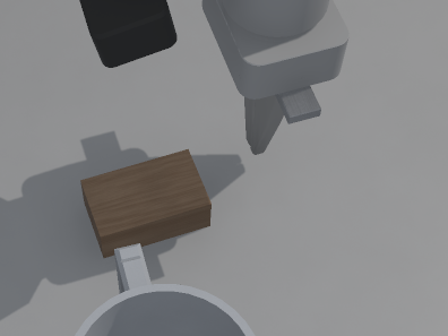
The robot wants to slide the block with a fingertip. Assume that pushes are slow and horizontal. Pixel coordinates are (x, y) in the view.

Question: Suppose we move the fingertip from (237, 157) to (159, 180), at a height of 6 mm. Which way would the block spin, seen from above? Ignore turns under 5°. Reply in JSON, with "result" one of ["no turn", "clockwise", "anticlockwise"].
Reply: {"result": "anticlockwise"}
